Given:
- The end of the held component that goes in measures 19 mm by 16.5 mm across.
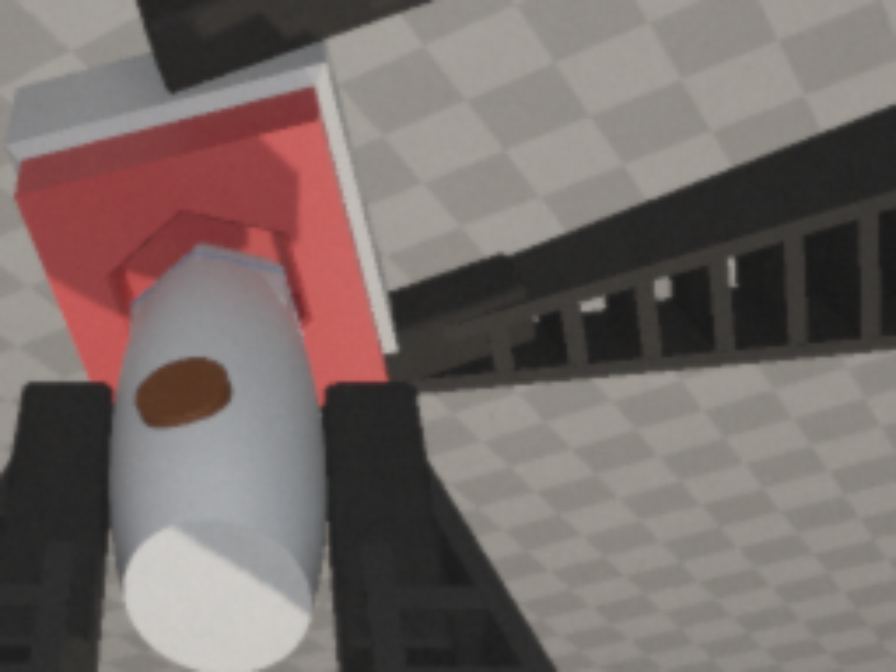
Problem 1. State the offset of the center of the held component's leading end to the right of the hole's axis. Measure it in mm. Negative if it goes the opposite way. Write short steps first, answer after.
Tip at (218, 298), hole at (210, 298)
Gap along the axis ≈ 1.2 mm
Pushed straight in, it lands at (218, 292)
Its miss has a component of 8.5 px to the right
Scale that way ≈ 9.13 px/mm
Offset = 8.5 / 9.13 = 0.9 mm
Final answer: 0.9
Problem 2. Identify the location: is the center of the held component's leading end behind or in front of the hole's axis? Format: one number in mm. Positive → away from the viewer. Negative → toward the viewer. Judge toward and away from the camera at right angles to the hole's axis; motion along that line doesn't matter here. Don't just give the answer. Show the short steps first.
Tip at (218, 298), hole at (210, 298)
Gap along the axis ≈ 1.2 mm
Pushed straight in, it lands at (218, 292)
Its miss has a component of 6.3 px toward the viewer
Scale that way ≈ 7.56 px/mm
Offset = 6.3 / 7.56 = 0.8 mm
Final answer: -0.8
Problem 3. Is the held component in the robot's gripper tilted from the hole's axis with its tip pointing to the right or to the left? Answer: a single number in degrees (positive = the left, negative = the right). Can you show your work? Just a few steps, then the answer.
Tip at (218, 298)
30 mm back along its center line: (218, 481)
If it were straight, that would be at (220, 481)
The difference has a component of 2.1 px to the left
At about 10.67 px/mm, that's 2.1 / 10.67 = 0.2 mm
Its back end leans asin(0.2 / 30) = 0° that way
Final answer: 0
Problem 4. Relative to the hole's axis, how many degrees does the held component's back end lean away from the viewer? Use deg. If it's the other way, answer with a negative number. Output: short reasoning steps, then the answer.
If it were straight, the held component would be seen about 35° from end-on
It's seen about 35° from end-on
Its back end leans 35 - 35 = 0°
Final answer: 0
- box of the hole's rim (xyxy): [115, 218, 304, 373]
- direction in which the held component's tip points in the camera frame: [0.02, -0.64, 0.77]
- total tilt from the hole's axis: 0 degrees
